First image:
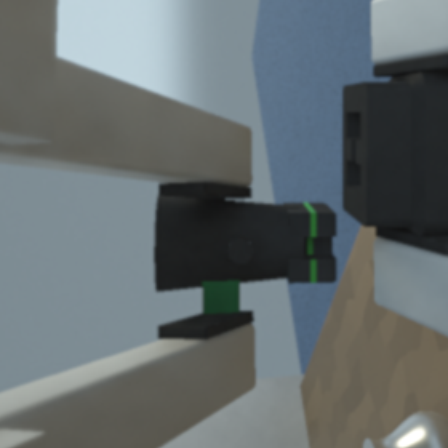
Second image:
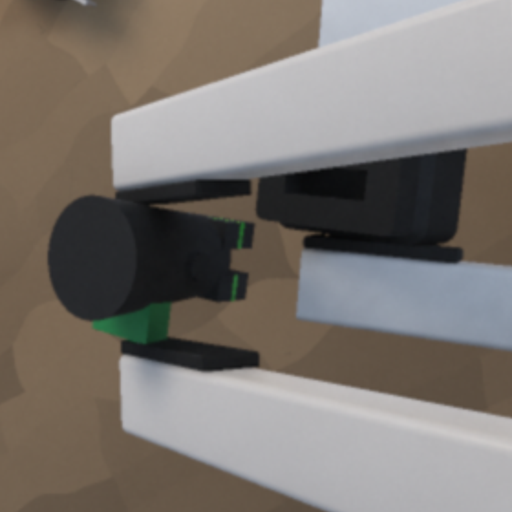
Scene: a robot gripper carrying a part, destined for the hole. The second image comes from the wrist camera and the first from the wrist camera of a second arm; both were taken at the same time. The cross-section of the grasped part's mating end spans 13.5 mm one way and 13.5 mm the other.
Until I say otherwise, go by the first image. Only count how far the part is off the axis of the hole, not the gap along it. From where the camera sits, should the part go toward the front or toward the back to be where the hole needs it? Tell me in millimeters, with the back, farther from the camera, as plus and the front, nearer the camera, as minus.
-19.7 mm
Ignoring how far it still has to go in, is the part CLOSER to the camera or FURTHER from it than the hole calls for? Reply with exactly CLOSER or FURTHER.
FURTHER
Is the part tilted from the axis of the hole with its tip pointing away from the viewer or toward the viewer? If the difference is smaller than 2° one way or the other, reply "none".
none
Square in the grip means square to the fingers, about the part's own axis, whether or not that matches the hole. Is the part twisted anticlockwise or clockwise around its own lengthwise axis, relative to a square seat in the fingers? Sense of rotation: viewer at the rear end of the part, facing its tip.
Clockwise
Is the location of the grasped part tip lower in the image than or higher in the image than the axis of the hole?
Lower
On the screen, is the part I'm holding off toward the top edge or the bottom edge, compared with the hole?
bottom
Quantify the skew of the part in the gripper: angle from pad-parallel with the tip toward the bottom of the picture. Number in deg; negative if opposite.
1
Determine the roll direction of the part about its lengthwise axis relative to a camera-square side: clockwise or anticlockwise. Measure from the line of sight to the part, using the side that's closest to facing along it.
Clockwise
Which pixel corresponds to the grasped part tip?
[331, 240]
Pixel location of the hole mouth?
[353, 150]
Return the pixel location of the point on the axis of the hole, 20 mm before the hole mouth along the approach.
[240, 150]
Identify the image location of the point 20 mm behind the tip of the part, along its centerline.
[231, 241]
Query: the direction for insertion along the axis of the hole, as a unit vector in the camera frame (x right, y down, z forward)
[1.00, 0.00, 0.08]
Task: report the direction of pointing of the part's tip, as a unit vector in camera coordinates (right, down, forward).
[1.00, 0.00, 0.08]
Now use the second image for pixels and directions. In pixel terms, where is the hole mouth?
[327, 154]
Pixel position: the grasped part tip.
[218, 254]
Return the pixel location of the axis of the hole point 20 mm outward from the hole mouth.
[262, 145]
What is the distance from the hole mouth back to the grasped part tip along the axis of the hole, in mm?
1.2
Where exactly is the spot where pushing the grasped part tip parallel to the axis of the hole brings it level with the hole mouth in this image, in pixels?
[222, 254]
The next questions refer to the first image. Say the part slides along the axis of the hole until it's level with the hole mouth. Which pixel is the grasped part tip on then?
[337, 240]
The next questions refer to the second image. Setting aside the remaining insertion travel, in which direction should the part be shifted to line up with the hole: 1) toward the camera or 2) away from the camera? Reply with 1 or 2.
1
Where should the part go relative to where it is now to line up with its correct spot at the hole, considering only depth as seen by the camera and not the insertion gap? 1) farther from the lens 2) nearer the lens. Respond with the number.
2
